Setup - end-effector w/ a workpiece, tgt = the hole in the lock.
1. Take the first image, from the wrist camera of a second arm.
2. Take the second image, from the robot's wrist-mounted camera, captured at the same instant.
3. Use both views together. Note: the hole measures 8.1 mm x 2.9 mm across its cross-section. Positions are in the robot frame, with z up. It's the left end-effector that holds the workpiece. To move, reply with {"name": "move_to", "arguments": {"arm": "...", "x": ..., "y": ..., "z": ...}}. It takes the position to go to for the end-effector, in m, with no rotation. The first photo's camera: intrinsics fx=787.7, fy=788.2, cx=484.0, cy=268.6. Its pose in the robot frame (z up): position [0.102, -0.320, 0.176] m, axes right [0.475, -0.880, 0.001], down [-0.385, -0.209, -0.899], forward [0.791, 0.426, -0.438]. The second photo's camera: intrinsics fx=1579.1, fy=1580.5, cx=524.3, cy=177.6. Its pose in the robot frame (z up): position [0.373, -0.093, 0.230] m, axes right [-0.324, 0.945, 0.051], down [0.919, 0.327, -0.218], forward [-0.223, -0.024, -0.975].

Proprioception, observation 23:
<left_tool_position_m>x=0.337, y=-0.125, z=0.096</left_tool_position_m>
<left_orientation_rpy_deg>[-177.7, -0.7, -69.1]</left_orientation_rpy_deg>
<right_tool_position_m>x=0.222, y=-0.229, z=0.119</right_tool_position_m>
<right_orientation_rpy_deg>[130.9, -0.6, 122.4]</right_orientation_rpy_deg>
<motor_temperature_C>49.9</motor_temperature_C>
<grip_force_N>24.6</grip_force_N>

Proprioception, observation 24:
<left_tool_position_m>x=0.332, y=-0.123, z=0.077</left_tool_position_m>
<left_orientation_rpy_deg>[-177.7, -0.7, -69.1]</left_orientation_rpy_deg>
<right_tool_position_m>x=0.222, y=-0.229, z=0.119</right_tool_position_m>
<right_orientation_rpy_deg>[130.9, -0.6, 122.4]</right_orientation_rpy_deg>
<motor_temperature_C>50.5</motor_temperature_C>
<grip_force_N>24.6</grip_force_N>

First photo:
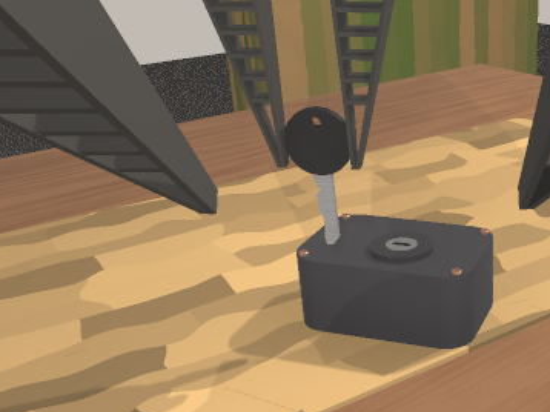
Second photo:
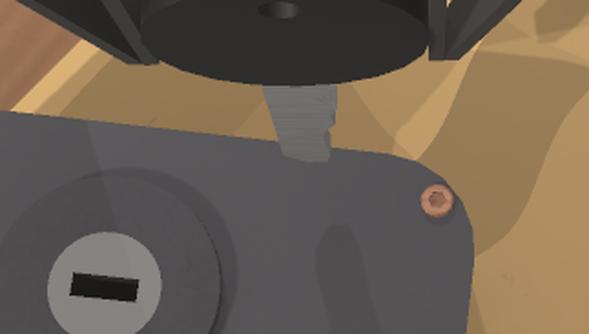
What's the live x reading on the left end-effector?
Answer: 0.332
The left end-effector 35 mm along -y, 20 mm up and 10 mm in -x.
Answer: {"name": "move_to", "arguments": {"arm": "left", "x": 0.322, "y": -0.158, "z": 0.097}}
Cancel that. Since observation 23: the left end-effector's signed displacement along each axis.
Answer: x=-0.005, y=0.002, z=-0.019
